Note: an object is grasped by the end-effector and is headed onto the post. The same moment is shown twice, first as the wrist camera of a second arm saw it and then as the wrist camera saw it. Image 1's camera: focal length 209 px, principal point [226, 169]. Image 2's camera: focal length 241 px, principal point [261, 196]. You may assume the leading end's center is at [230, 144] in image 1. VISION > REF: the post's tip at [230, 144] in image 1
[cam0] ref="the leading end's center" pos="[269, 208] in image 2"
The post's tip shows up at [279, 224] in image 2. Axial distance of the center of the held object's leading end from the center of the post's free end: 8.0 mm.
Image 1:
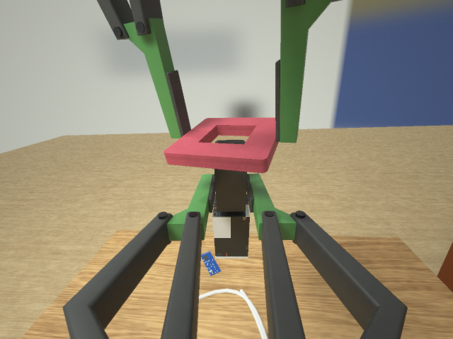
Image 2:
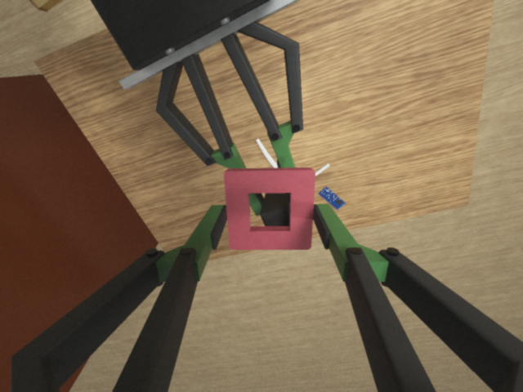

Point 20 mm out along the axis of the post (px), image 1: [229, 116]
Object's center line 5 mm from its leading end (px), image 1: [229, 137]
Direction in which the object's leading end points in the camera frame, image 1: [0.12, 0.85, 0.52]
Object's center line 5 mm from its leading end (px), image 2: [269, 211]
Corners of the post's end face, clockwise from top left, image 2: [263, 217], [286, 210], [295, 231], [272, 237]
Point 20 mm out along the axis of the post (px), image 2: [277, 239]
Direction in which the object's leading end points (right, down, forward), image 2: [0.03, -0.35, 0.94]
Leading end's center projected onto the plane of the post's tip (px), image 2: [270, 203]
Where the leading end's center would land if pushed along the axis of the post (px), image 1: [230, 156]

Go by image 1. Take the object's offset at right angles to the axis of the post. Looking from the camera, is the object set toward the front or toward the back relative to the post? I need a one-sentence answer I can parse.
It is set toward the front.

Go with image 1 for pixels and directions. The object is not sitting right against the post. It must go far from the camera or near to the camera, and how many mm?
Far from the camera, by 18 mm.

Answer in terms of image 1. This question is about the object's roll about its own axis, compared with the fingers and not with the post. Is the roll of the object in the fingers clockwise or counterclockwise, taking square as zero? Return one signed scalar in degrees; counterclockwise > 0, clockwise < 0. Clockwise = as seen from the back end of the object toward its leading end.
0

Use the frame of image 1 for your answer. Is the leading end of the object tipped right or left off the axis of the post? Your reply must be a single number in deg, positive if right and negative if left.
+6

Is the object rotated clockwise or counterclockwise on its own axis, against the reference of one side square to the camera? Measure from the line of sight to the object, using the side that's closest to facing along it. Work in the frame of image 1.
Clockwise

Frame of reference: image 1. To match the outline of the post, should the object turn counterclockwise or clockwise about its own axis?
Counterclockwise

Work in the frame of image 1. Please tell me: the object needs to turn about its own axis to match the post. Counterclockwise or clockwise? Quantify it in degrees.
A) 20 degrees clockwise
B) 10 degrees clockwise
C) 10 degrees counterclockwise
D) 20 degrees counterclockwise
D

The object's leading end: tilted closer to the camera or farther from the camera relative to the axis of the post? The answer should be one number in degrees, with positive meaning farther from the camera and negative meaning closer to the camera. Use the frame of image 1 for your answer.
+1

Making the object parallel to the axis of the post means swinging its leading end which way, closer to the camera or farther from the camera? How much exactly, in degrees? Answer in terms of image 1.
Closer, 1 degree
